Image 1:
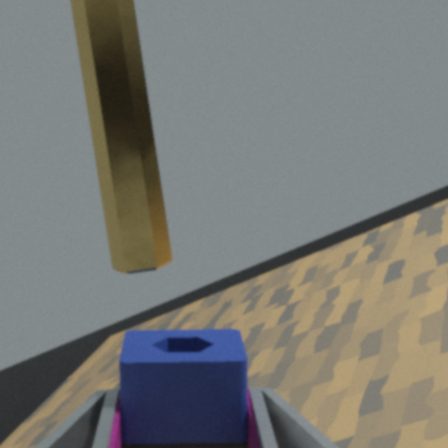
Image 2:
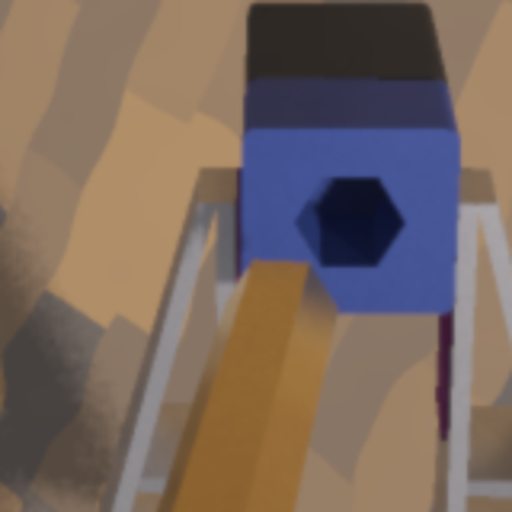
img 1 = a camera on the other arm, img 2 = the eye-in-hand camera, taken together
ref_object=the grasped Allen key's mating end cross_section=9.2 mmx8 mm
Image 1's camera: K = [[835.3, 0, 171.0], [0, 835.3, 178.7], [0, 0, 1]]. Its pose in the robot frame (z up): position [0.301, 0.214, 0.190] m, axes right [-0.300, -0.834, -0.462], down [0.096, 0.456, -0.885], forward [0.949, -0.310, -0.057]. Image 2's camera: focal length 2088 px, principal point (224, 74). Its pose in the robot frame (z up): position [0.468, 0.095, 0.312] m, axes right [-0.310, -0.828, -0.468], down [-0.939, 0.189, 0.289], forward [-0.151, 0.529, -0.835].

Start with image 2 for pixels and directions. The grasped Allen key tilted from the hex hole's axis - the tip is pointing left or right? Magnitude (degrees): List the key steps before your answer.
Tip at (282, 302)
30 mm back along its center line: (227, 504)
If it were straight, that would be at (284, 501)
The difference has a component of 57.2 px left
At about 14.74 px/mm, that's 57.2 / 14.74 = 3.9 mm
Its back end leans asin(3.9 / 30) = 7° that way, so its tip points right
Final answer: Right, 7°

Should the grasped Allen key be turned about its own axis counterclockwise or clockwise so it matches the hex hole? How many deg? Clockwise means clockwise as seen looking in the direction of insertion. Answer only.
Clockwise, 1°

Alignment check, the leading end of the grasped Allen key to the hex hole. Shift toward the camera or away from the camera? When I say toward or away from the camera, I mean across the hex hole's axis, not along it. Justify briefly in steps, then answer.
Image 2: tip at (282, 302), hex hole at (349, 222)
Image 1: tip at (143, 267), hex hole at (182, 344)
Let g be the gap along the axis, d the offset away from image 2's camera, and s the offset to the right in image 2
s ≈ -5.9 mm
In image 2 it looks 6.0 mm out along the axis: 0.41 g + 0.91 d + 0.04 s = 6.0
In image 1 it looks 11.5 mm out along the axis: 0.96 g - 0.28 d + 0.01 s = 11.5
Solving: g = 12.4 mm, d = 1.3 mm
Final answer: Toward

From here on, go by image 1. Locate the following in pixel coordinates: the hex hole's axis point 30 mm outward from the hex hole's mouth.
(179, 150)

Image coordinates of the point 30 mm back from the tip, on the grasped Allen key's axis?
(112, 69)

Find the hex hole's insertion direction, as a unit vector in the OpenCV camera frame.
[0.02, 1.00, 0.09]

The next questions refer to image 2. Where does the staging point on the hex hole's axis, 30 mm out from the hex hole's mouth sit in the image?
(363, 392)

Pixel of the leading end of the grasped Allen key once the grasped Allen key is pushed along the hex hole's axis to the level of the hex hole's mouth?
(282, 238)

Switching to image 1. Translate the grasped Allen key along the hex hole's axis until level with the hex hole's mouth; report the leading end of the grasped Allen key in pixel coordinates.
(144, 348)
